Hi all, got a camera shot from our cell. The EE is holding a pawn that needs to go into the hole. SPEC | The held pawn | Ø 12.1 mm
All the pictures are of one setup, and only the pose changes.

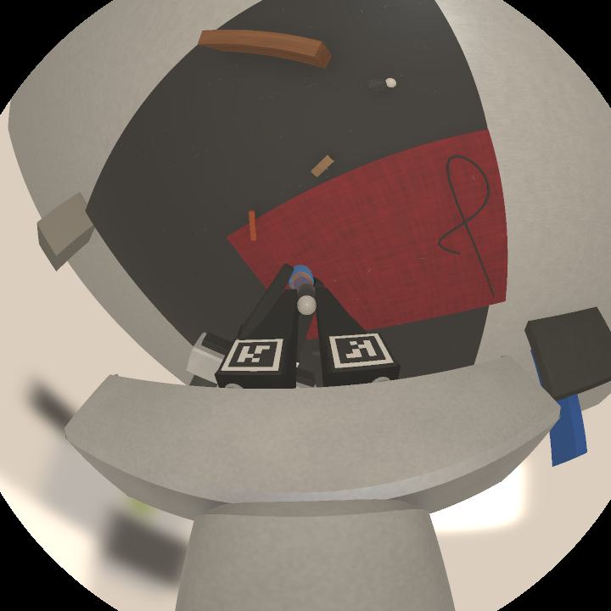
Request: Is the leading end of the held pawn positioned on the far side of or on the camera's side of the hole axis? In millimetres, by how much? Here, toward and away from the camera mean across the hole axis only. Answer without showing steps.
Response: far side, 1.8 mm

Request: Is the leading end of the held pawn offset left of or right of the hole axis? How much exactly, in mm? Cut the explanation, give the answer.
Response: right, 2.2 mm

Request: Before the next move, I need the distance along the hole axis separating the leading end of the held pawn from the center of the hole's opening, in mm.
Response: 10.0 mm

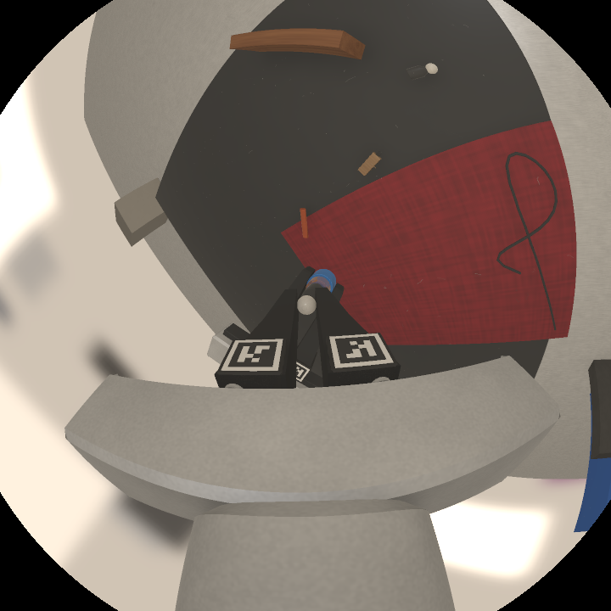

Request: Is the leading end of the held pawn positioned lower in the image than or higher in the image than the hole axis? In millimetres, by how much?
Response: 0.0 mm

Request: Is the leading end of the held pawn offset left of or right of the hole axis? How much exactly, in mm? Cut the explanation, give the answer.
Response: left, 0.1 mm

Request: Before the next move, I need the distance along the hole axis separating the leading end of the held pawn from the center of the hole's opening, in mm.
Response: 1.6 mm

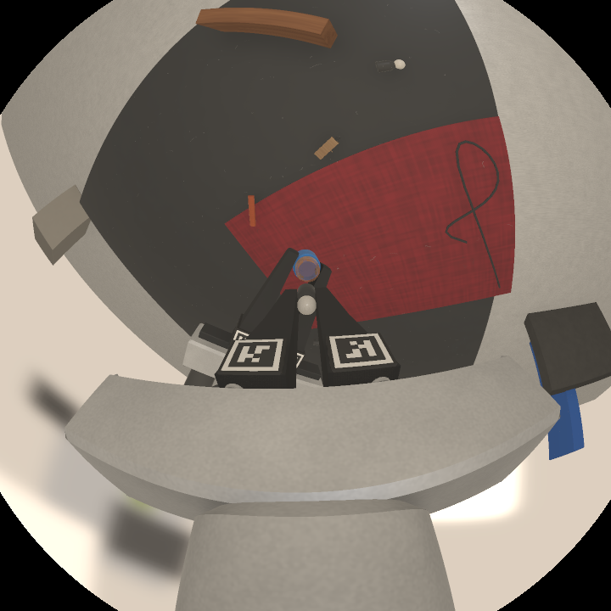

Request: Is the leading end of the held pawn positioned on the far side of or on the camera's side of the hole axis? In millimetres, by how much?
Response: far side, 13.5 mm

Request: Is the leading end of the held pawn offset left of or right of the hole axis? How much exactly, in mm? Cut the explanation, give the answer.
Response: left, 4.3 mm

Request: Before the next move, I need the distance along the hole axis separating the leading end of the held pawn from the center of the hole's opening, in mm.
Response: 0.6 mm

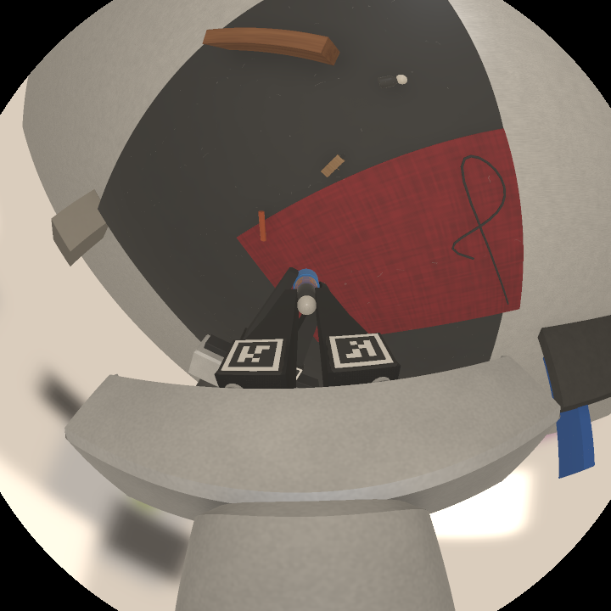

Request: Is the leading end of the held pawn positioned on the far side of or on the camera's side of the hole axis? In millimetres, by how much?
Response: 0.0 mm

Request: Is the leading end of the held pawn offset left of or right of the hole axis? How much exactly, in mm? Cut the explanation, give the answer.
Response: 0.0 mm

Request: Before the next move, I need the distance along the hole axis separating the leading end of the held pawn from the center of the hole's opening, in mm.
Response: 2.7 mm
